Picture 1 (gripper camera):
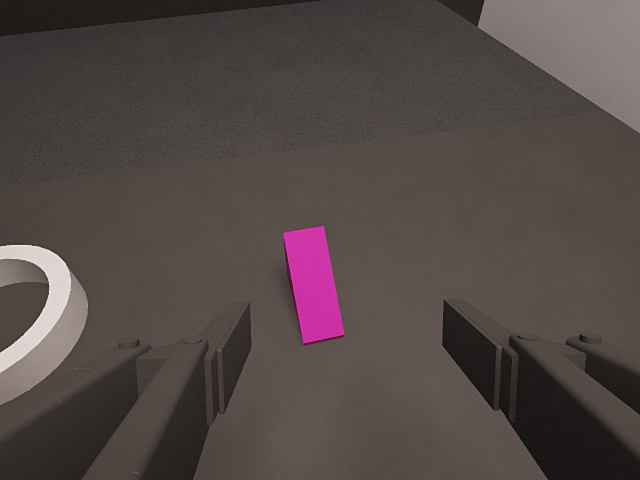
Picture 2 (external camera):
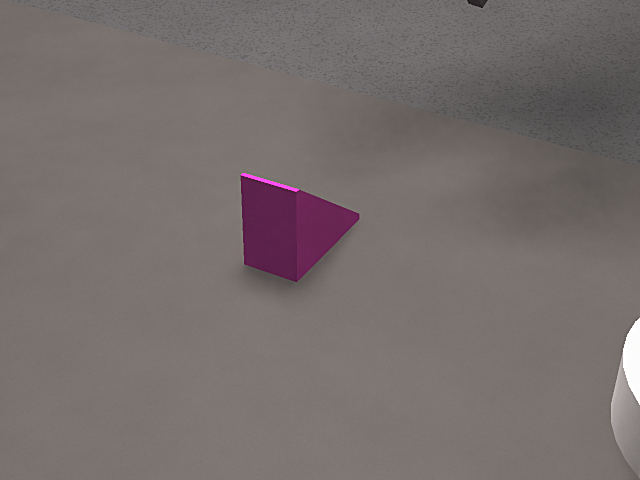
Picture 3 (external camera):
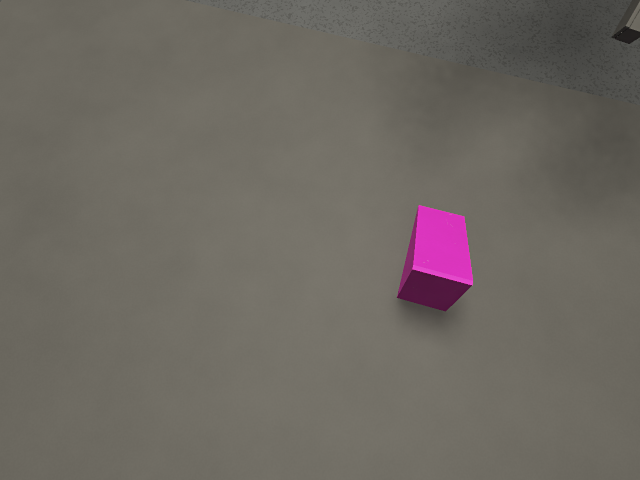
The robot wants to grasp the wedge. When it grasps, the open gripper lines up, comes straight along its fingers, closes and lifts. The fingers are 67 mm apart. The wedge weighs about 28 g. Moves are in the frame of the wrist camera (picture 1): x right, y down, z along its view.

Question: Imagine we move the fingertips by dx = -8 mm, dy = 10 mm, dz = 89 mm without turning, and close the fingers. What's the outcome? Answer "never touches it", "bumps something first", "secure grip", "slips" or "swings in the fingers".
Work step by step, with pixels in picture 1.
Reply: Open fingertips: (264, 309) and (381, 308)
Their height above the table: 22 mm
Way in: clear.
Between the pads: nothing. They close 7 mm short of it.
Answer: never touches it

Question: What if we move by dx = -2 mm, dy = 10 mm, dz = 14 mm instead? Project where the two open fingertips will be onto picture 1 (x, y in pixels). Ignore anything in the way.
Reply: (251, 341) and (425, 339)

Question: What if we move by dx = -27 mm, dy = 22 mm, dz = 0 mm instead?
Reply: (173, 388) and (365, 385)
